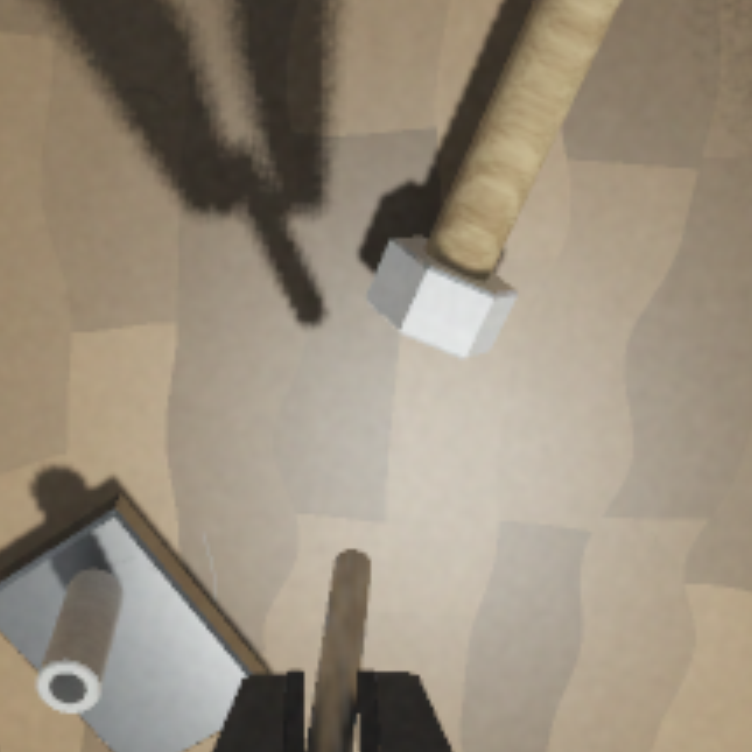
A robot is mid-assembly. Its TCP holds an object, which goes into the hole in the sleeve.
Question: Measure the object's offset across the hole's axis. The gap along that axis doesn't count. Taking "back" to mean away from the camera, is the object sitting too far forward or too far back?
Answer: too far forward
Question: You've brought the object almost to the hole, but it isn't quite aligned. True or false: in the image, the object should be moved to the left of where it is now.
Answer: True
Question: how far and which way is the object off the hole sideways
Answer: 34.4 mm right
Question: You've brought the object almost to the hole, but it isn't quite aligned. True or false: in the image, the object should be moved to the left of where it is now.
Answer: True
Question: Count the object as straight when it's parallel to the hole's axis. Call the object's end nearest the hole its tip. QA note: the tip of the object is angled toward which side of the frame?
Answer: Right
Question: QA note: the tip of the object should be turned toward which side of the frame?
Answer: Left
